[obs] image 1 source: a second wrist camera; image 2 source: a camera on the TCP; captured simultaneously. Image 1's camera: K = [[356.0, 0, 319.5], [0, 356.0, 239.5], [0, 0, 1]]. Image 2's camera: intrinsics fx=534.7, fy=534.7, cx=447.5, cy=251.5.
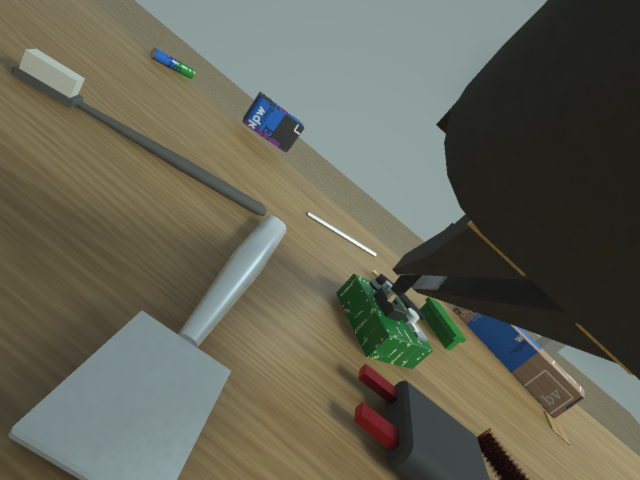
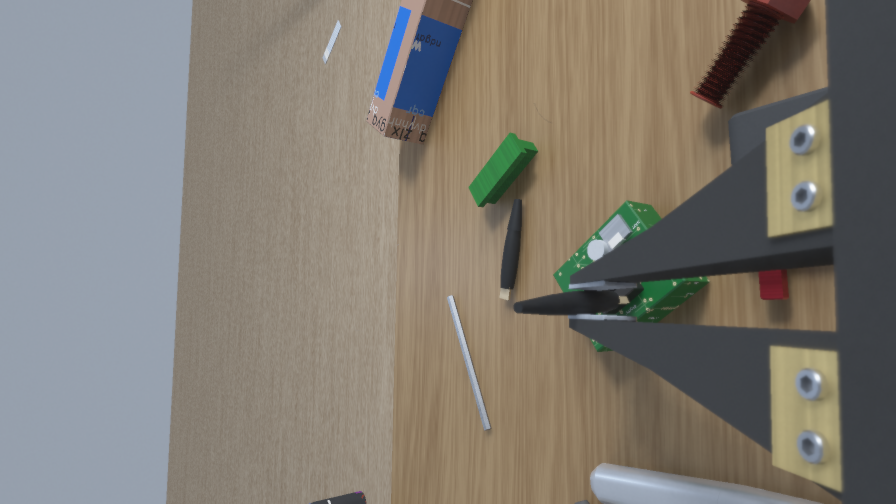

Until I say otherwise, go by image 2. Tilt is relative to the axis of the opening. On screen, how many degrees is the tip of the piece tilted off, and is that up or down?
3°, up
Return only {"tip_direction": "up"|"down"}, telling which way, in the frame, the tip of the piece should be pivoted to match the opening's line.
{"tip_direction": "down"}
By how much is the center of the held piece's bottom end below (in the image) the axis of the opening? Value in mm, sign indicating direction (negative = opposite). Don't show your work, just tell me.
3.4
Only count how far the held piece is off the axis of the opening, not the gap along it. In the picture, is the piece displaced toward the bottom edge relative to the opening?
Yes
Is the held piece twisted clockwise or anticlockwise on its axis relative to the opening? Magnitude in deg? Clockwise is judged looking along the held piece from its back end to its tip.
clockwise, 36 deg
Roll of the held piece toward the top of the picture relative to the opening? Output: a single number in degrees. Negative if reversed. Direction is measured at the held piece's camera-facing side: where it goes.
-36
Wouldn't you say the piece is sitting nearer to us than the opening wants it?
Yes
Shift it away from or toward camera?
Away
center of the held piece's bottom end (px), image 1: (389, 299)
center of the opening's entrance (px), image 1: (394, 300)
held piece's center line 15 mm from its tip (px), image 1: (408, 277)
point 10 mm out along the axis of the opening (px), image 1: (407, 287)
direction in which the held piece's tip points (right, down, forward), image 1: [-0.57, 0.76, 0.31]
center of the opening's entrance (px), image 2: (609, 289)
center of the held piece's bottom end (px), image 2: (621, 299)
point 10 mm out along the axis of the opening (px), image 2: (591, 289)
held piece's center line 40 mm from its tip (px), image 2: (538, 306)
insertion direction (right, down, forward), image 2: [0.80, 0.06, 0.60]
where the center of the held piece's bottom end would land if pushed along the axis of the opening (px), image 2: (622, 299)
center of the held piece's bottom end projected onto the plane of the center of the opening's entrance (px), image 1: (388, 300)
